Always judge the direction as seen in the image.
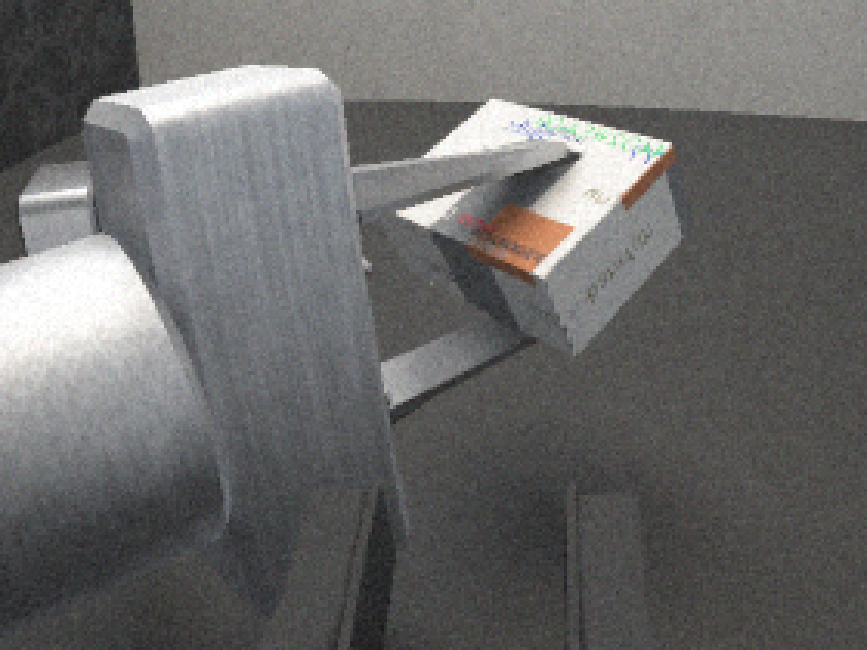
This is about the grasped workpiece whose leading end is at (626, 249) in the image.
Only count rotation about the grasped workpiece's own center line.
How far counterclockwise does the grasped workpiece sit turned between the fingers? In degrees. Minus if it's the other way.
24
